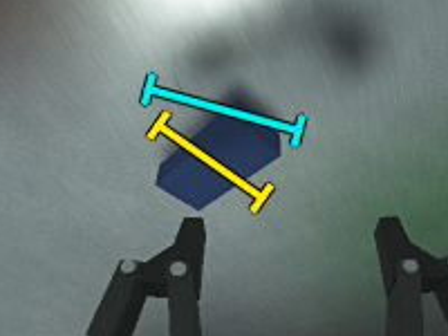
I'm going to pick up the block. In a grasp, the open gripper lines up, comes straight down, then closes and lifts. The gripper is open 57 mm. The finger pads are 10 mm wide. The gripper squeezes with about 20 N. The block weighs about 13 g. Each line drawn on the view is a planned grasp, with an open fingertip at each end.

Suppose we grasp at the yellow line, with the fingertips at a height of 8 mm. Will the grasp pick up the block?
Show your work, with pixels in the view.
Open fingertips: (158, 125) and (261, 197)
Way in: clear.
The fingers overlap it by 4 mm from their tips.
Width at the pads: 23 mm
Once gripped, the pads press on it head-on.
Weight: about 13 g
Center of mass: (215, 160), 0 mm horizontally from the middle of where it's gripped
The pads can hold that.
Answer: Yes
